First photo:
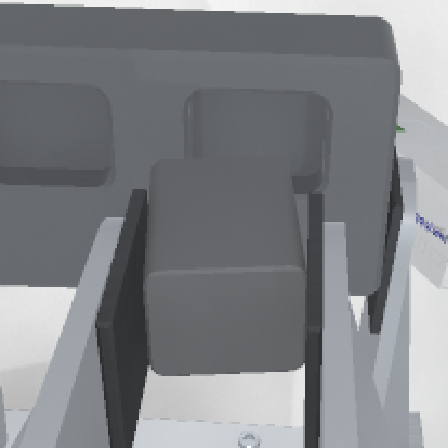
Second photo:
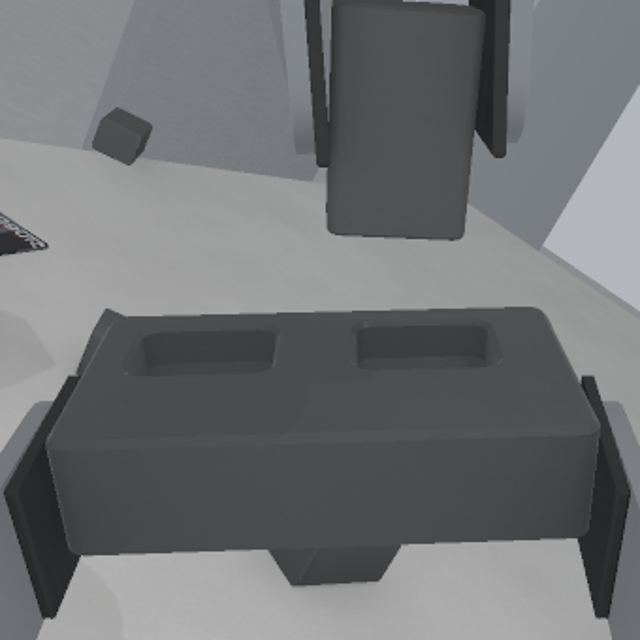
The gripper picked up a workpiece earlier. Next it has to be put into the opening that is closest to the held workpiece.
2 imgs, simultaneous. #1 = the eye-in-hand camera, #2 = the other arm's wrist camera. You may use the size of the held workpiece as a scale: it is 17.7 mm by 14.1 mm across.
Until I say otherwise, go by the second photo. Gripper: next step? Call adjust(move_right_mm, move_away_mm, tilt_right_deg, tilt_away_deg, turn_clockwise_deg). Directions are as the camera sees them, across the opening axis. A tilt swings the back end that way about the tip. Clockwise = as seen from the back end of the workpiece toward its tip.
adjust(4.3, 0.0, -4, -2, 2)
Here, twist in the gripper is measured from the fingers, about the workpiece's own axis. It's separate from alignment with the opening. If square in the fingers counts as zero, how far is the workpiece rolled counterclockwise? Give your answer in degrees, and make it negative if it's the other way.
0
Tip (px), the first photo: [221, 205]
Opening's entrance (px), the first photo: [257, 145]
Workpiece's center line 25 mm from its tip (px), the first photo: [227, 316]
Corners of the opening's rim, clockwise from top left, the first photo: [187, 92], [329, 96], [322, 196], [189, 192]
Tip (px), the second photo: [392, 224]
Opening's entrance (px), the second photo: [424, 342]
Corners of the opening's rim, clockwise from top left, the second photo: [354, 322], [485, 319], [500, 364], [355, 368]
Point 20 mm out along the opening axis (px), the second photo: [425, 202]
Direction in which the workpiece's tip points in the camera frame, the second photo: [-0.07, 0.88, 0.47]
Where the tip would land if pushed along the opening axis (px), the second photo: [394, 342]
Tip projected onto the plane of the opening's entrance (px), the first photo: [227, 143]
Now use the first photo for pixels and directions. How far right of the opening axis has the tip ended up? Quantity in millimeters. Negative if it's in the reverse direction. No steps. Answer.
-4.3
